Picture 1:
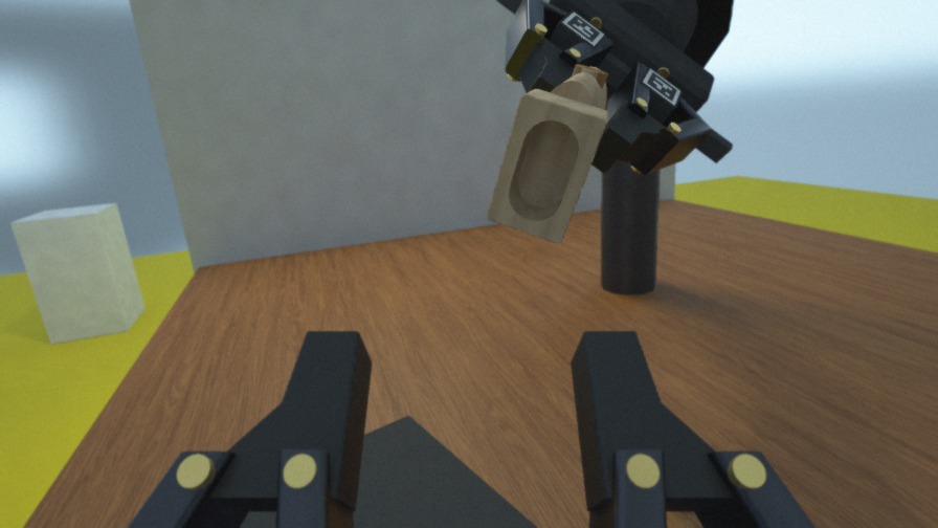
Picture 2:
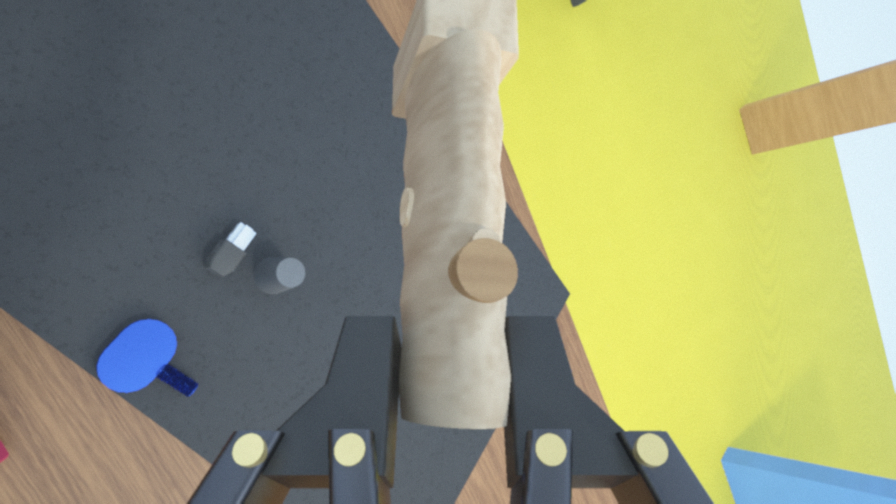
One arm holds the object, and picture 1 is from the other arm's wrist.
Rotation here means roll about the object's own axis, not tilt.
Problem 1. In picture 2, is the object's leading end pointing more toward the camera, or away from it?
Away

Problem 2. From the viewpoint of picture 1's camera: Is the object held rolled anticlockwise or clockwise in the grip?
Anticlockwise

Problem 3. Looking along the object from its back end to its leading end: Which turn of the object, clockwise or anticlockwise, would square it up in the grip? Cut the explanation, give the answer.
Anticlockwise

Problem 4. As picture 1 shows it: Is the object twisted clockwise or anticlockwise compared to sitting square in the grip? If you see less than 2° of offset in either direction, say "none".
Anticlockwise
